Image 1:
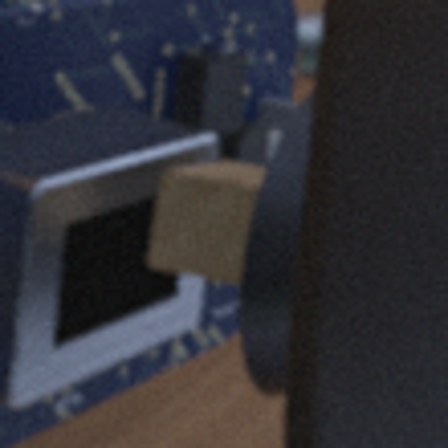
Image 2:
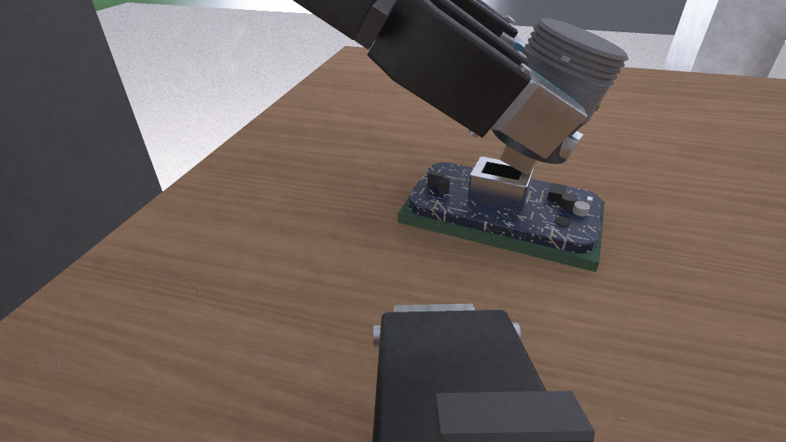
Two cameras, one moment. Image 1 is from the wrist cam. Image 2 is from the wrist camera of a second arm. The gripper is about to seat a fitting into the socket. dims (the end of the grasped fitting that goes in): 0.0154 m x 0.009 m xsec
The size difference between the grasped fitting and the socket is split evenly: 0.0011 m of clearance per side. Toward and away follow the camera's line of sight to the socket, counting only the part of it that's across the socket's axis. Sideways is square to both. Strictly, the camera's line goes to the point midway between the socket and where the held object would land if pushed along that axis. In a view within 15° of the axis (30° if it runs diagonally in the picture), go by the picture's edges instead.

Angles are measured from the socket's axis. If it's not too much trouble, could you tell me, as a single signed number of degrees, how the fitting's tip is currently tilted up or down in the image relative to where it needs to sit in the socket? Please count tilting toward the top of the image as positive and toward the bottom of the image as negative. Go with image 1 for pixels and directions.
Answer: -8°
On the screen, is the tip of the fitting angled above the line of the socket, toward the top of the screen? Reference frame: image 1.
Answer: No
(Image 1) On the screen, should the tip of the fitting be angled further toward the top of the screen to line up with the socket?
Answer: Yes
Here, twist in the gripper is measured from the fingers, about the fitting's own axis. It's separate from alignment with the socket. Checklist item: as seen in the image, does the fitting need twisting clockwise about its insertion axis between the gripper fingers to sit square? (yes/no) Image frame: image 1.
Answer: No
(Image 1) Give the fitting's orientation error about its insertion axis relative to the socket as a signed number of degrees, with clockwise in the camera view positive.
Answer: 11°
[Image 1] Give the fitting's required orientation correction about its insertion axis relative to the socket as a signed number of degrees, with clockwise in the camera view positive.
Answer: -11°
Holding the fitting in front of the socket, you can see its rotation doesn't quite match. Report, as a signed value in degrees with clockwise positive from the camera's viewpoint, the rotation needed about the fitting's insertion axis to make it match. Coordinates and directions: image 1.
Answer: -11 degrees
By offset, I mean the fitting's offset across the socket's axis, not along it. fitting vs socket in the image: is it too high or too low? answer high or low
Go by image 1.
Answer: high
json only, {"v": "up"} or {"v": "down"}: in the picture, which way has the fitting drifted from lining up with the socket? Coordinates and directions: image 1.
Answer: {"v": "up"}
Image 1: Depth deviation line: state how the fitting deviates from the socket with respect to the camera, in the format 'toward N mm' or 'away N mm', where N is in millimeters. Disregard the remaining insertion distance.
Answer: away 3 mm
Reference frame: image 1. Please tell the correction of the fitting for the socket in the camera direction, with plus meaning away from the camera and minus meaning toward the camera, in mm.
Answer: -3 mm
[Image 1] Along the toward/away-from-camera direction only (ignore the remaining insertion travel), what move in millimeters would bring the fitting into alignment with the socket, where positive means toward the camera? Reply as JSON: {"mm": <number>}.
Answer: {"mm": 3}
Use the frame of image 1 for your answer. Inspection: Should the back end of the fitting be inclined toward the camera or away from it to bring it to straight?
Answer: The back end should be inclined 13° toward the camera.
